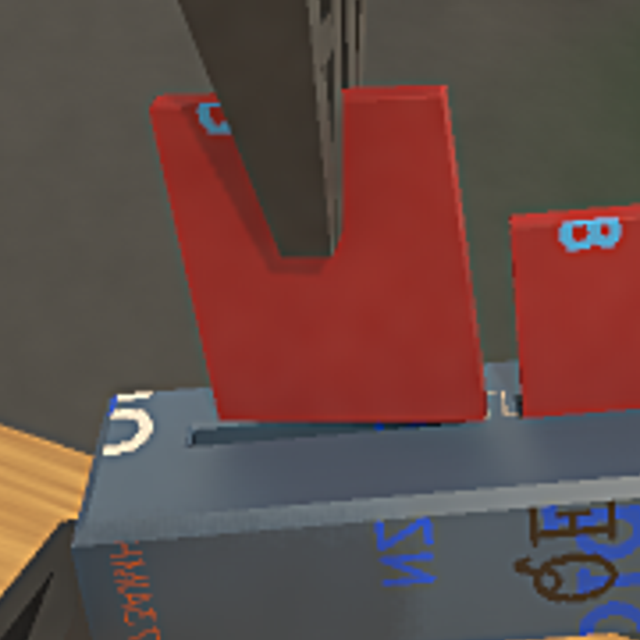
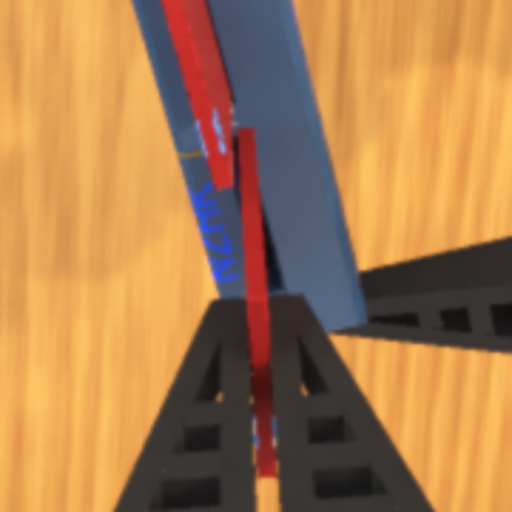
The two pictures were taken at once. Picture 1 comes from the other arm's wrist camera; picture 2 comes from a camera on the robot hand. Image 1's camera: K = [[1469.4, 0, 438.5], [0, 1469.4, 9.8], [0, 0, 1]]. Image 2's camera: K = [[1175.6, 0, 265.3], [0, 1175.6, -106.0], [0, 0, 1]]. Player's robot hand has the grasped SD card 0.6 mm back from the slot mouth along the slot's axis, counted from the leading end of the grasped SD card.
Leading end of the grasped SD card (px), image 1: [352, 414]
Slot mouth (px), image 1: [328, 422]
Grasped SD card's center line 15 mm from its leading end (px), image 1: [327, 273]
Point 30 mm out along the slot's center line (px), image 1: [287, 125]
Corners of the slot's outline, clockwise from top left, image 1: [192, 425], [464, 402], [465, 420], [189, 443]
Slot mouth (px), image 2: [254, 218]
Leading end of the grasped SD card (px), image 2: [250, 206]
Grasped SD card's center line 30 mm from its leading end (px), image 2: [261, 378]
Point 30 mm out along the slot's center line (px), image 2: [264, 381]
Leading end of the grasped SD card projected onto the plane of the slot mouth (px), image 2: [250, 204]
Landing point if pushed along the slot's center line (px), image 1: [353, 420]
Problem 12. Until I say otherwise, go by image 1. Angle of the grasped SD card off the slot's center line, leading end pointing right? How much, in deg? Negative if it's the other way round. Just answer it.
2
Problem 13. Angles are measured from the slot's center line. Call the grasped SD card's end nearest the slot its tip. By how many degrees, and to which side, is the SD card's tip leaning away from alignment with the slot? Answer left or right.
2 degrees, right
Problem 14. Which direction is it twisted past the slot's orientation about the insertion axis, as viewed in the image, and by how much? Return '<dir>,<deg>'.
clockwise,11
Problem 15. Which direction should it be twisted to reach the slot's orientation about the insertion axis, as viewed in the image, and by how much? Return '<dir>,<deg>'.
counterclockwise,11
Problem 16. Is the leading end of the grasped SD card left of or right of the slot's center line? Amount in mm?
Right, 2.2 mm
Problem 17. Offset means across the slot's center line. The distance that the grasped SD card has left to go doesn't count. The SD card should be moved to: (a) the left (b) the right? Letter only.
a
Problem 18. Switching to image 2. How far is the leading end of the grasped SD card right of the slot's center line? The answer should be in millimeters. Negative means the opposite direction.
-0.4
